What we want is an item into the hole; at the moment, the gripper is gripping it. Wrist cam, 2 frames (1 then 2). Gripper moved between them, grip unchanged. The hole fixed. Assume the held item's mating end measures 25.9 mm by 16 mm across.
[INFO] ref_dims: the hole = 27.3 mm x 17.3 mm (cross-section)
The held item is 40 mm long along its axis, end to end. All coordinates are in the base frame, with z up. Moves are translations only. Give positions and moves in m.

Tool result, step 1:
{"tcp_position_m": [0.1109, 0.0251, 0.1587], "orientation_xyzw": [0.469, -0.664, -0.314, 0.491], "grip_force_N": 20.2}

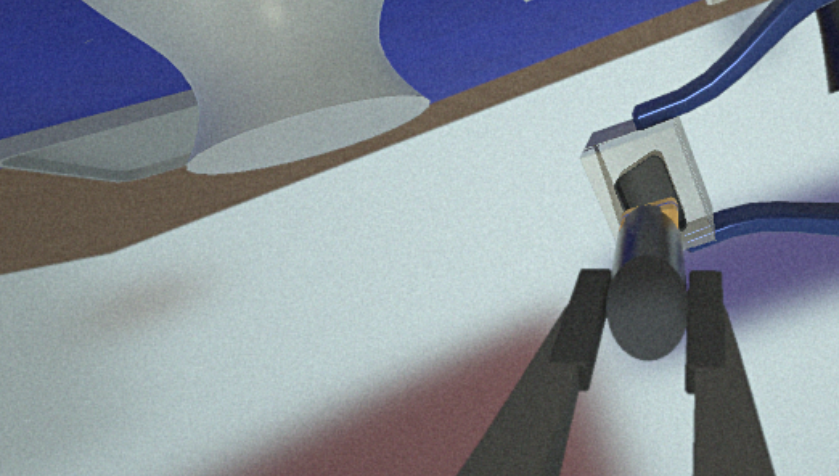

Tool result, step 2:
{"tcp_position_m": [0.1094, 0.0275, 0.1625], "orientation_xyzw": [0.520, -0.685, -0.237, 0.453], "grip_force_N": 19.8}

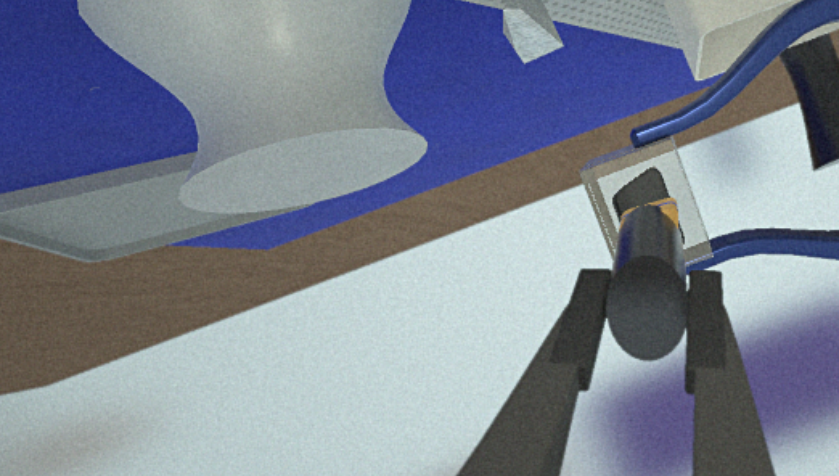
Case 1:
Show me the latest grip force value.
19.8 N
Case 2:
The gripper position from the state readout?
[0.1094, 0.0275, 0.1625]
